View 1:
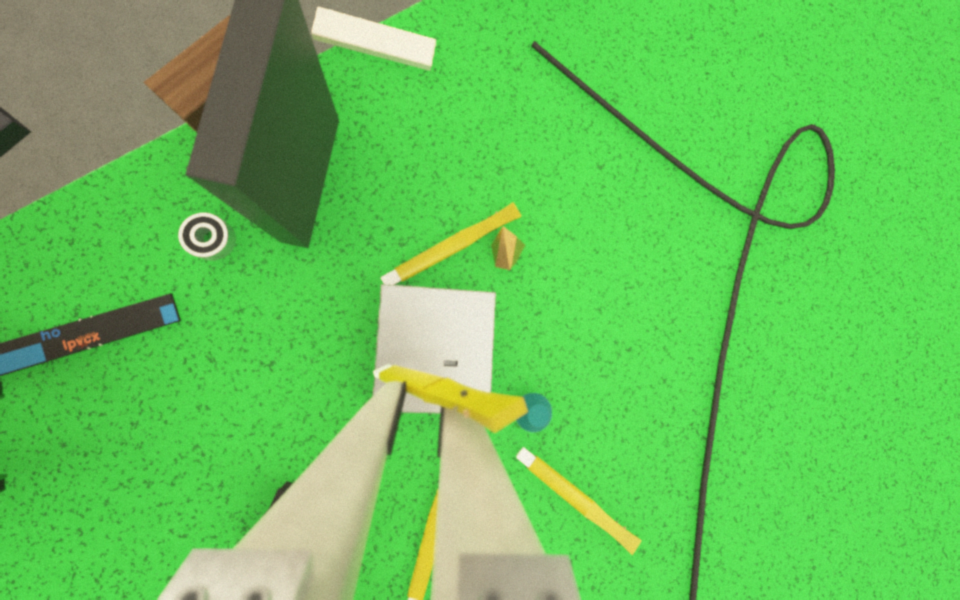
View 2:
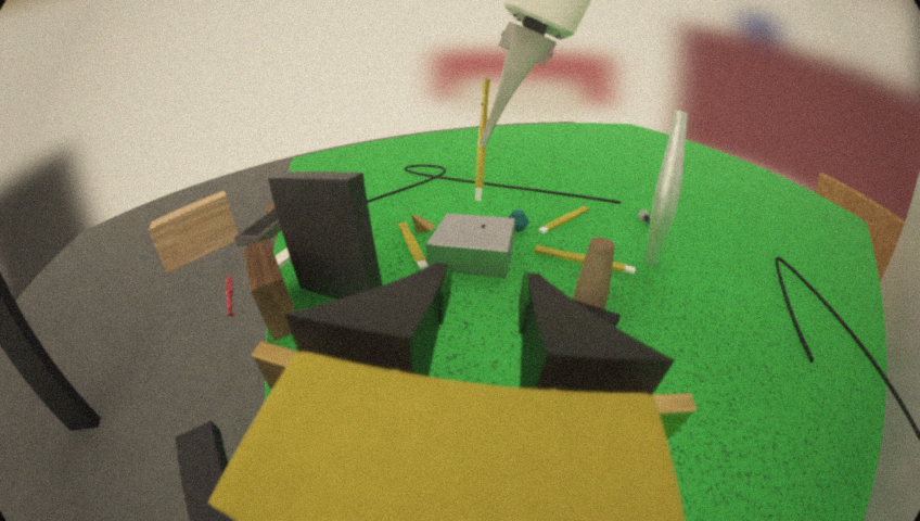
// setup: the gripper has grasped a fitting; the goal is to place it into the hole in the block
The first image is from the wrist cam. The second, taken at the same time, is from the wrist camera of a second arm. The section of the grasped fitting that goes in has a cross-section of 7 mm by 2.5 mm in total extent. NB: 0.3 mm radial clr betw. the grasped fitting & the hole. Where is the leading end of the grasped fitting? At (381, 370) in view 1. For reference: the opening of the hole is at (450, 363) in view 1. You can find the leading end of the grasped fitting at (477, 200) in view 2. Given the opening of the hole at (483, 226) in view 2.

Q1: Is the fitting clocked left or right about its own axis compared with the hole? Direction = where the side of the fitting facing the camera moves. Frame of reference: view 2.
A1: Right

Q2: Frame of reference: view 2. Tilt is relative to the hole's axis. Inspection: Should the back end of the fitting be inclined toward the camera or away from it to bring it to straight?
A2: The back end should be inclined 21° toward the camera.

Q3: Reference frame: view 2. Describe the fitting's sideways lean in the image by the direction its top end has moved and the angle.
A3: Right, 5°

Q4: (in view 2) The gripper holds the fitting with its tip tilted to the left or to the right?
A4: The tip is tilted to the left.

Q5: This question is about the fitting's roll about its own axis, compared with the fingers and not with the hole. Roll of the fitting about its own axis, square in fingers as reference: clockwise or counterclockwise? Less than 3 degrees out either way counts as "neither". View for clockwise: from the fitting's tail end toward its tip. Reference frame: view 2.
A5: Counterclockwise

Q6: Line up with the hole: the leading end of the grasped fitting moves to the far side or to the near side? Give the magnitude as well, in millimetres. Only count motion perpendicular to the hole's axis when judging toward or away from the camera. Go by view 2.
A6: Far side, 32.7 mm
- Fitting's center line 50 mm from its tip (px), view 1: (430, 387)
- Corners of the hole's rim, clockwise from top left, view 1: (443, 360), (458, 360), (457, 366), (443, 366)
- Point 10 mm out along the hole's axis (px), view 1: (452, 364)
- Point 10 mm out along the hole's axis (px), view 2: (483, 215)
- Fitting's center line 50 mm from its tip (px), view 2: (482, 134)
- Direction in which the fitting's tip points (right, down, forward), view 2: [-0.07, 0.98, 0.19]
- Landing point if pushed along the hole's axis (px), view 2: (478, 244)
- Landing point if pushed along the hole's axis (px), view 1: (387, 364)
